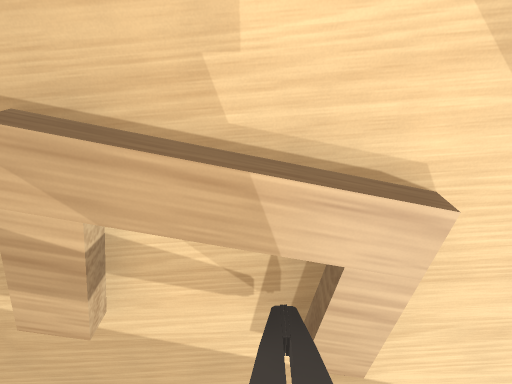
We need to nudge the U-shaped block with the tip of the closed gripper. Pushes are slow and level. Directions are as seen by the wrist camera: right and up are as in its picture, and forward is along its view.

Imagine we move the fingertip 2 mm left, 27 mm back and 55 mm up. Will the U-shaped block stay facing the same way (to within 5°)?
No

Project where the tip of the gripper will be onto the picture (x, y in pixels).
(284, 178)

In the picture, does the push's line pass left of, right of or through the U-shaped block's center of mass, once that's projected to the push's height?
Right of it
